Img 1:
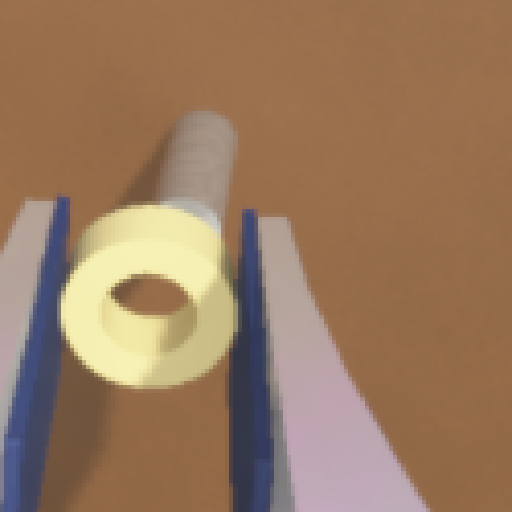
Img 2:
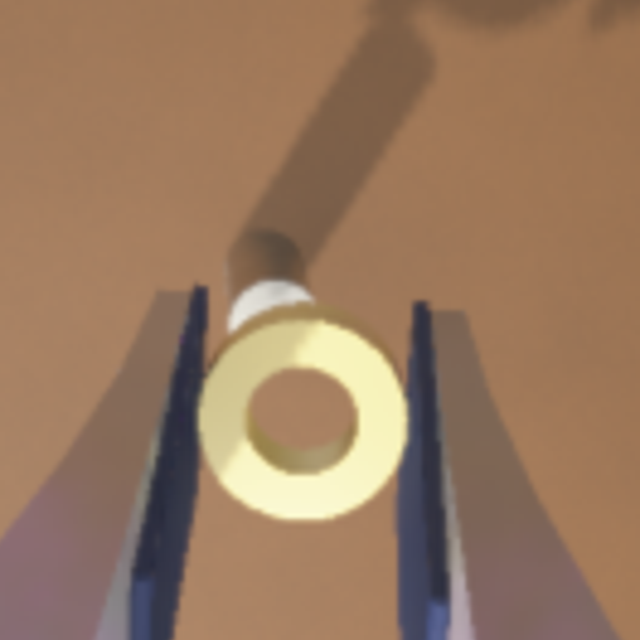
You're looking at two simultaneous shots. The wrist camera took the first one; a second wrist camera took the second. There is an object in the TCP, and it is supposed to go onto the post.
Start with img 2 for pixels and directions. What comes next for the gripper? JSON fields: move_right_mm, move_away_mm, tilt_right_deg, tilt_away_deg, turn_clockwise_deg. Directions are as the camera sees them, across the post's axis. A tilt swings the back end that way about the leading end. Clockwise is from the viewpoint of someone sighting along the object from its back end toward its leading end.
{"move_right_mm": -0.9, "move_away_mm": -2.4, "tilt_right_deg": 5, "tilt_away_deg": 1, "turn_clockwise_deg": 0}
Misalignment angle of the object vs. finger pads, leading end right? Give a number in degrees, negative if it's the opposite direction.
0
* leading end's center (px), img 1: (151, 277)
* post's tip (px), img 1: (183, 231)
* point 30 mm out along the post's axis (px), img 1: (141, 420)
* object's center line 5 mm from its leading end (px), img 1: (148, 309)
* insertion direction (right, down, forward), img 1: [0.18, -0.45, 0.88]
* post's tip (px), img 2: (275, 323)
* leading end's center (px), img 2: (303, 396)
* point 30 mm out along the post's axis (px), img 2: (300, 444)
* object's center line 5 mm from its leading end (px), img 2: (302, 417)
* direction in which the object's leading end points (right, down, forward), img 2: [0.09, -0.21, 0.97]
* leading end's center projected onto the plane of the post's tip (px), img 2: (293, 350)
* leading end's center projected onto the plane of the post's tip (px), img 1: (167, 209)
